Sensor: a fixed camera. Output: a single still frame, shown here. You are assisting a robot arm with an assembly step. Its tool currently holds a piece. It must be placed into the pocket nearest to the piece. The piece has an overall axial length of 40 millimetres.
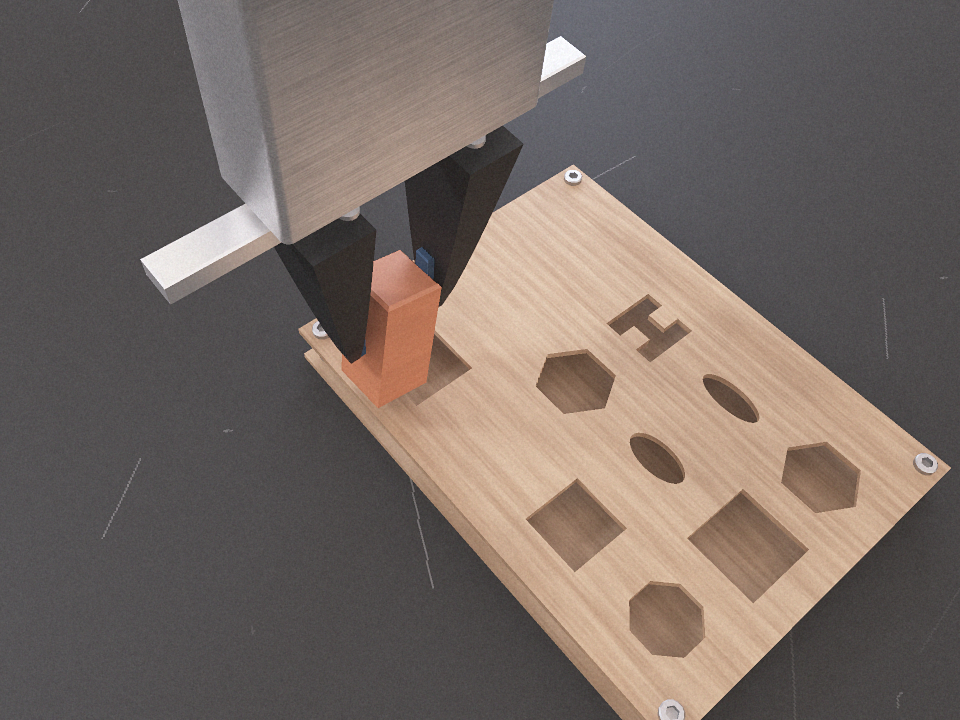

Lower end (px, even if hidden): [383, 378]
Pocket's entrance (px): [422, 363]
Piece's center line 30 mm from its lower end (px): [391, 304]
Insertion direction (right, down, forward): [-0.03, 0.56, 0.82]
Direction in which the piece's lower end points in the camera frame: [-0.15, 0.68, 0.71]
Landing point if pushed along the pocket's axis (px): [384, 388]

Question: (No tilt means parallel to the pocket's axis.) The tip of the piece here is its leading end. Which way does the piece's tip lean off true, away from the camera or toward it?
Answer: Toward

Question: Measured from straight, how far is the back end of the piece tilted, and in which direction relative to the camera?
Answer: 9°, away from the camera

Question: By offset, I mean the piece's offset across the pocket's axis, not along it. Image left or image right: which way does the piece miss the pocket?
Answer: Image left

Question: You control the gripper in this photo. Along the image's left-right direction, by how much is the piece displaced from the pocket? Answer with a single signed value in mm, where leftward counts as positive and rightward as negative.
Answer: +12.0 mm

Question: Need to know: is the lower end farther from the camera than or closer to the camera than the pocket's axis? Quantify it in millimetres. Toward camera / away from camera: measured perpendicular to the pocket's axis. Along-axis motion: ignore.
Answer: Closer, 8.1 mm

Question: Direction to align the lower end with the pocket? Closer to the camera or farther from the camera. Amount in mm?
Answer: Farther, 8.1 mm

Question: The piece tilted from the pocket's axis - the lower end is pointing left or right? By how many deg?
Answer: Left, 8°

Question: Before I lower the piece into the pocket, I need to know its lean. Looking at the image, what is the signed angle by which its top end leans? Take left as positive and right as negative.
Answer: -8°
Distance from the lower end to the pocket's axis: 14.4 mm
